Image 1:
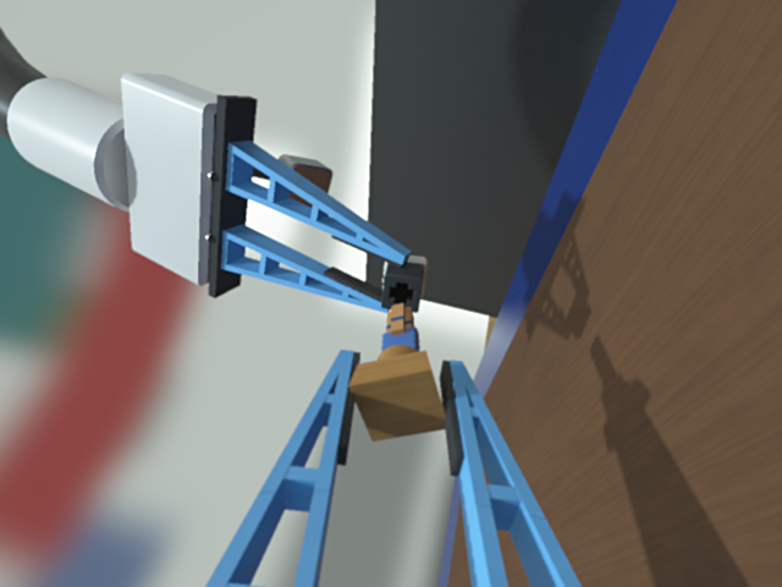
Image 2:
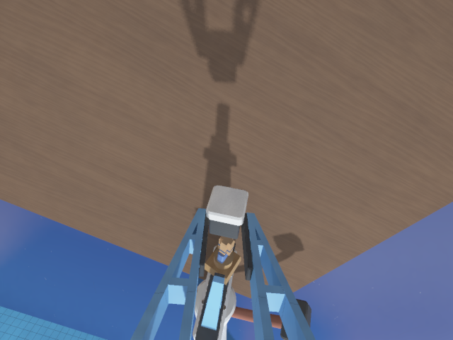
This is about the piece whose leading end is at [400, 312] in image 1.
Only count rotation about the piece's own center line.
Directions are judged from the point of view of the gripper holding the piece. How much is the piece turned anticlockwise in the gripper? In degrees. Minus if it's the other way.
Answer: 21

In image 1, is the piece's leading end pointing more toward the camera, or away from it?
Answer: away
